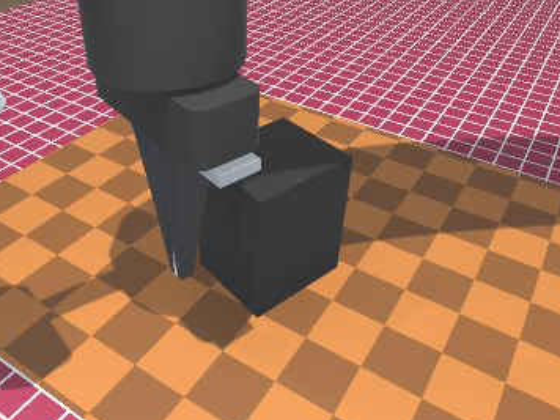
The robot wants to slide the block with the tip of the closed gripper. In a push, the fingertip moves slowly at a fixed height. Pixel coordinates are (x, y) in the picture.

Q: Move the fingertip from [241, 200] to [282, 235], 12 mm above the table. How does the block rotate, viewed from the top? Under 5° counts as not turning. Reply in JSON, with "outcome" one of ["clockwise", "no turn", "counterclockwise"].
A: {"outcome": "clockwise"}
